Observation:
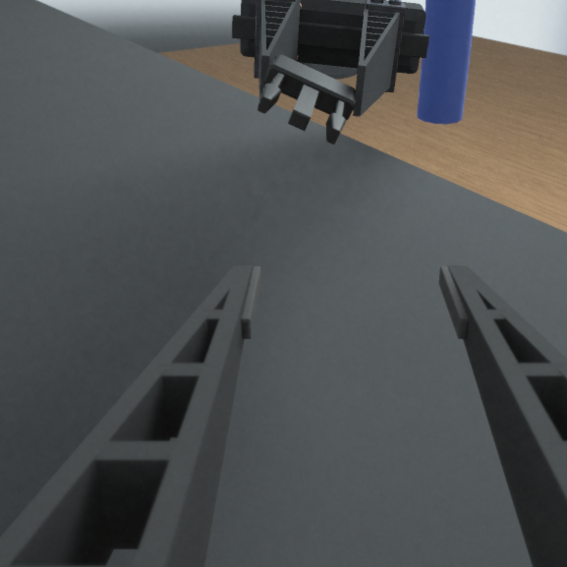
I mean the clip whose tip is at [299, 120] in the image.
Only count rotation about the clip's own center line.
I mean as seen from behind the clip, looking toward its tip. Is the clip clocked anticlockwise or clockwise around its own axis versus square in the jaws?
anticlockwise
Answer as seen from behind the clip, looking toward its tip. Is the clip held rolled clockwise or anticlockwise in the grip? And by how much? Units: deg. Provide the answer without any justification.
19° anticlockwise
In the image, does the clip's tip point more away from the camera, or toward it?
toward
